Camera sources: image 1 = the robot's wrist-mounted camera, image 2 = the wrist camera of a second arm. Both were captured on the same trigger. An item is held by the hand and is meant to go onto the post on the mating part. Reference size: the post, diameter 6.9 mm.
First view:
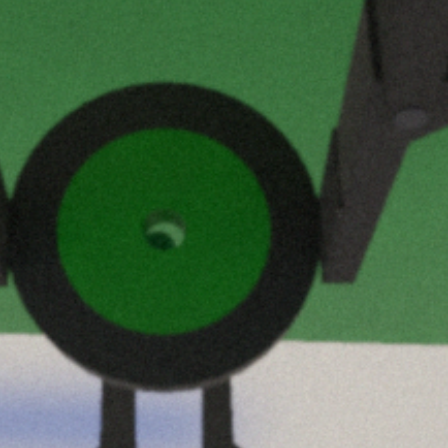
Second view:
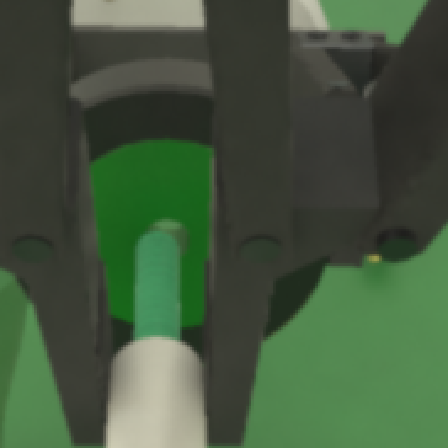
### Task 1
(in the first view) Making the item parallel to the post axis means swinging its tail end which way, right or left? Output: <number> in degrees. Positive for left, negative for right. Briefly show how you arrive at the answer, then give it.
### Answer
Leading end at [165, 243]
10 mm back along its center line: [163, 228]
If it were straight, that would be at [162, 229]
The difference has a component of 1.6 px right
At about 5.67 px/mm, that's 1.6 / 5.67 = 0.3 mm
Its tail end leans asin(0.3 / 10) = 2° that way, so its leading end points left
=> 2
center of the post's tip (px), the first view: [157, 246]
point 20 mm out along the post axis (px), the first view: [150, 217]
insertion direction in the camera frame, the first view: [0.04, 0.21, 0.98]
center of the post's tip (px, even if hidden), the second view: [157, 244]
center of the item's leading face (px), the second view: [166, 240]
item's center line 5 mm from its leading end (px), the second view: [167, 224]
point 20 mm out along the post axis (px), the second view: [158, 181]
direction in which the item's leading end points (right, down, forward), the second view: [-0.01, 0.68, -0.73]
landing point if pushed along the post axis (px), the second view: [166, 245]
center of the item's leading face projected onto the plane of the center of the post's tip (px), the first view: [165, 245]
